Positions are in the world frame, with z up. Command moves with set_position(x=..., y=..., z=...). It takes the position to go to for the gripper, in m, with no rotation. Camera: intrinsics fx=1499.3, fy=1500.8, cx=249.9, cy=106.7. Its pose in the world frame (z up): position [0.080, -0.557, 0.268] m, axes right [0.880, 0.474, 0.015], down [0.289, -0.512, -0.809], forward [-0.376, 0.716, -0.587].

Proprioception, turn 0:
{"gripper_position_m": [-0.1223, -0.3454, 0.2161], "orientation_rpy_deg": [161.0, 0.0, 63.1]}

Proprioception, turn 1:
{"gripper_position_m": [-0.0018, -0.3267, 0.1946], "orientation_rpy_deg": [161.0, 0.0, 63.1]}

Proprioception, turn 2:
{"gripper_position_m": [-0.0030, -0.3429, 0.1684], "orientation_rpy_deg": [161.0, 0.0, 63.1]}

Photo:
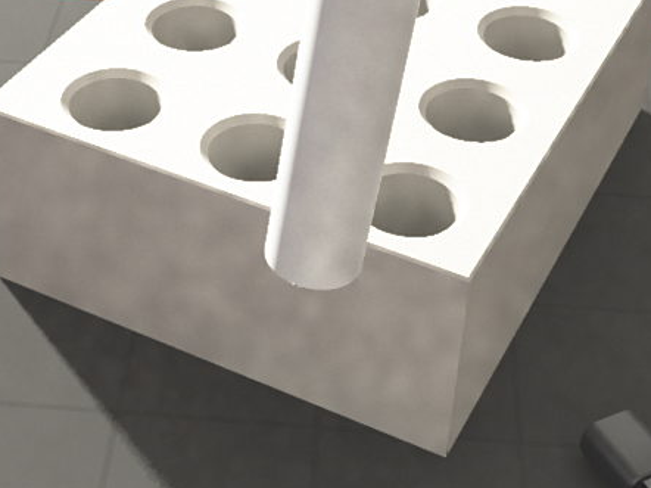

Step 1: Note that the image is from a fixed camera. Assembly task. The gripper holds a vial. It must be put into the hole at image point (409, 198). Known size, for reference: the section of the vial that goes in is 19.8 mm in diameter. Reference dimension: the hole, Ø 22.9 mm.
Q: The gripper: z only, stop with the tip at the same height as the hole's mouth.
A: set_position(x=-0.0030, y=-0.3429, z=0.1583)

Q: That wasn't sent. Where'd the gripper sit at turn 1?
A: [-0.0018, -0.3267, 0.1946]
